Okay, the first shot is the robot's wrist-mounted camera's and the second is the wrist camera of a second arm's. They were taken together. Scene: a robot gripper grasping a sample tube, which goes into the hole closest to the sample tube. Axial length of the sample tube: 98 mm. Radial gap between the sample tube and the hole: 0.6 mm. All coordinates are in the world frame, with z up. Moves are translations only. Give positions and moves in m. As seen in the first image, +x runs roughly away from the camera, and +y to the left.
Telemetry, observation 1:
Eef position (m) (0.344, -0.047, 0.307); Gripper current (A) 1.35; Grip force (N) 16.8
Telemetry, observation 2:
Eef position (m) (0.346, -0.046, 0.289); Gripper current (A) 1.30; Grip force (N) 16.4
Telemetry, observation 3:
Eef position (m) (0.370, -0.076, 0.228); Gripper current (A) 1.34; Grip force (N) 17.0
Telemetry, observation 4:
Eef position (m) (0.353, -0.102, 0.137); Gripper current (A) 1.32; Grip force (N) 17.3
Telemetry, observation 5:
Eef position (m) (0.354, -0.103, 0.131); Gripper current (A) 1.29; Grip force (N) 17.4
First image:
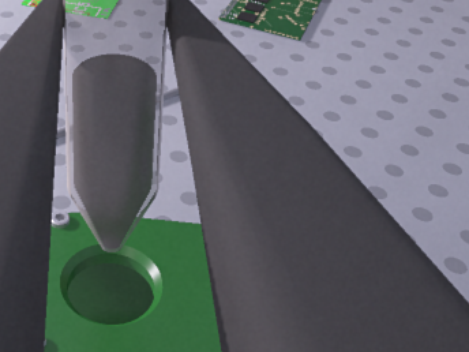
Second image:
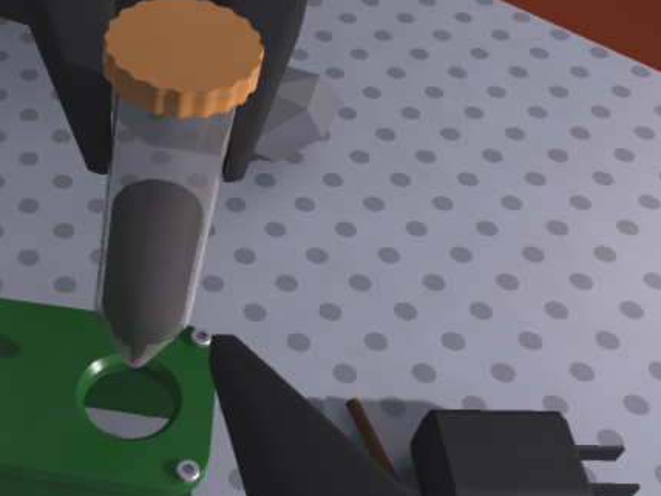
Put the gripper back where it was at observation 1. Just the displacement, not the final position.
(-0.010, 0.056, 0.176)
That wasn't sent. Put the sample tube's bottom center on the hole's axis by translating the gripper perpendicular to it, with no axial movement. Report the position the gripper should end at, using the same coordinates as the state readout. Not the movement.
(0.355, -0.103, 0.131)
